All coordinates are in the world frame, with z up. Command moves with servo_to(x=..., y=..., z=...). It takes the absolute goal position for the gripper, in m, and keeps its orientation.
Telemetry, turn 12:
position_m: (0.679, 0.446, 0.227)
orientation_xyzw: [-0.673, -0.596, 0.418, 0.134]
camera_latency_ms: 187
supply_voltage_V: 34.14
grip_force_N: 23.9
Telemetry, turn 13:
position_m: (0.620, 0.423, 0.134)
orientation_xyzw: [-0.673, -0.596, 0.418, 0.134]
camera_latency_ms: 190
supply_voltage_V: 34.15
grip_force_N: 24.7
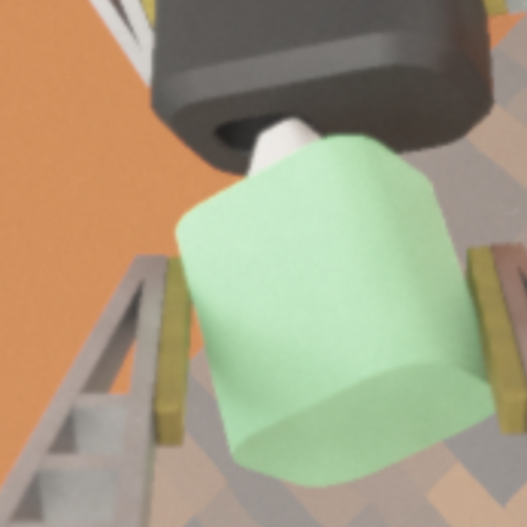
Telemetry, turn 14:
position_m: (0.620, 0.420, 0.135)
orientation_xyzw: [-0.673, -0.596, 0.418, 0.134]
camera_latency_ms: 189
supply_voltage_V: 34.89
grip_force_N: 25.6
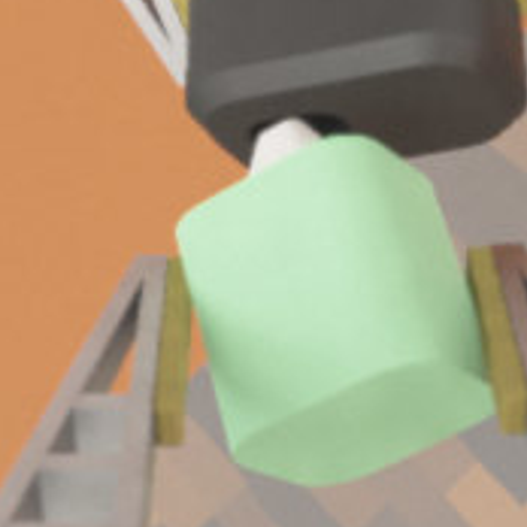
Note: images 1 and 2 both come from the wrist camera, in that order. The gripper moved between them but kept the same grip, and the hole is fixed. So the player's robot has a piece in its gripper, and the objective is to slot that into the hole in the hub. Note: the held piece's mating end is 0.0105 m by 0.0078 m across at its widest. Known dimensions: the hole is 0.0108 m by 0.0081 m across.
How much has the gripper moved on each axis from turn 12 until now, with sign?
(-0.059, -0.026, -0.092)
